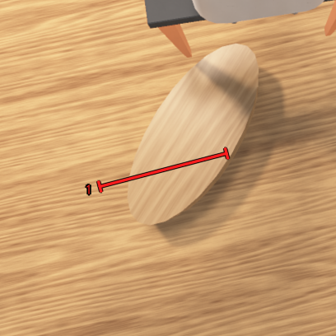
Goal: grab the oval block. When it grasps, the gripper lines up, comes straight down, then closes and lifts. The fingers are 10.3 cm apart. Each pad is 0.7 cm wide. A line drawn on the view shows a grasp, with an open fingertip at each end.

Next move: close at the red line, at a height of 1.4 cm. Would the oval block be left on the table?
Yes
